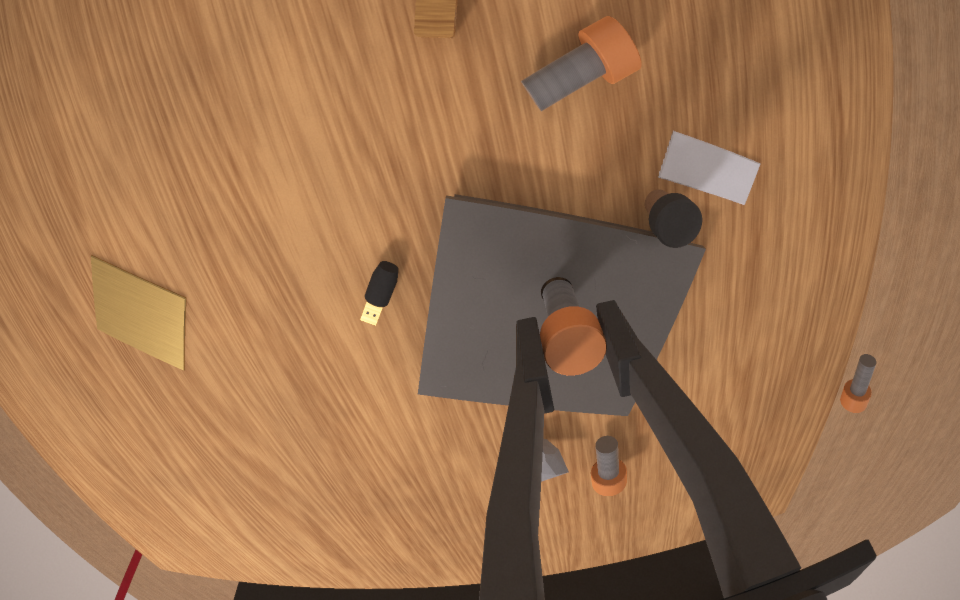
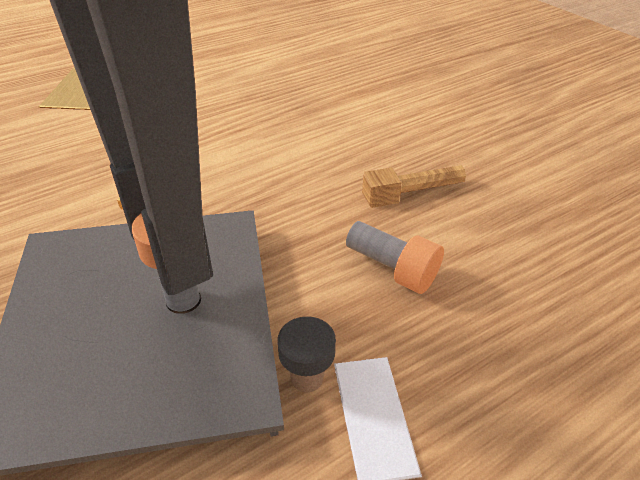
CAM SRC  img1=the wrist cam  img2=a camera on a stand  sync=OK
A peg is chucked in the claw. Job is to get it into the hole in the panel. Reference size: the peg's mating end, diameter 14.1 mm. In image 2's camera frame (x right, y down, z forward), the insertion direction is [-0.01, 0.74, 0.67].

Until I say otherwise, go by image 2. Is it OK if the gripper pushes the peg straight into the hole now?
Yes. It's lined up and straight, so guide it straight in.
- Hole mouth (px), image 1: [557, 291]
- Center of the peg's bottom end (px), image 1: [558, 293]
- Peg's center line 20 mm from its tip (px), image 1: [565, 318]
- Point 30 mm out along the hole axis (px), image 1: [568, 330]
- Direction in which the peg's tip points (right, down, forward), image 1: [-0.02, -0.52, 0.85]
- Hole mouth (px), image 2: [183, 300]
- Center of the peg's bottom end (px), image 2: [182, 298]
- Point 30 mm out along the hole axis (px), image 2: [171, 249]
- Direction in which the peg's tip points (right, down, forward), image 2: [-0.01, 0.74, 0.68]
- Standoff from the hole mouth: 1.5 mm
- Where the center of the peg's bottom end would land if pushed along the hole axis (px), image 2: [183, 300]
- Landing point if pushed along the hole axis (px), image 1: [557, 291]
